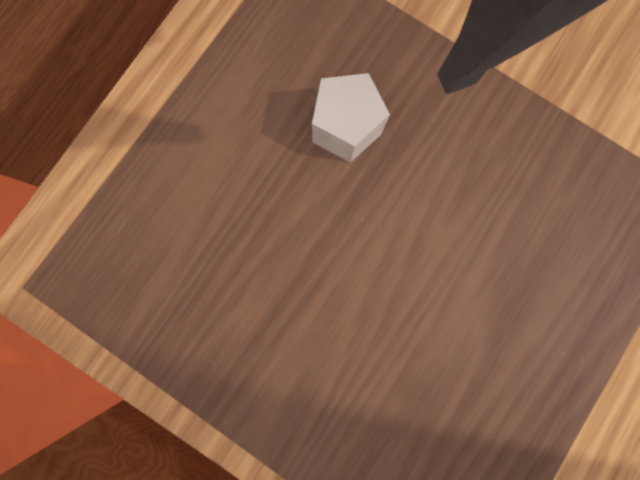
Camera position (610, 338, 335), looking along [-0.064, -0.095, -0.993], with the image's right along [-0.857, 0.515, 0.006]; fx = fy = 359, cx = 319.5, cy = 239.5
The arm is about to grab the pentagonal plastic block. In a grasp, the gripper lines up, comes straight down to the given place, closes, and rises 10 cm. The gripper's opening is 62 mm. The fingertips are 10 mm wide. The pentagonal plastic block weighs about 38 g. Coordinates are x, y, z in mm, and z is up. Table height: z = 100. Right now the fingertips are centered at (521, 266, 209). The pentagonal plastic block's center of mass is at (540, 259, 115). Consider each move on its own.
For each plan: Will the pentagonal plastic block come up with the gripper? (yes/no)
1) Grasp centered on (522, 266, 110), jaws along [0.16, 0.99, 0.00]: yes
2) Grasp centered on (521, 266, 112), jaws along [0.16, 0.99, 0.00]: yes
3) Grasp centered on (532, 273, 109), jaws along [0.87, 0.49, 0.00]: yes
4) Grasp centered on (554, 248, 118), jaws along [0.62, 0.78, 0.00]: yes
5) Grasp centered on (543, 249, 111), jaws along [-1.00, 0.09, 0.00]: yes
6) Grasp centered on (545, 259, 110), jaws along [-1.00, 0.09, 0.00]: yes
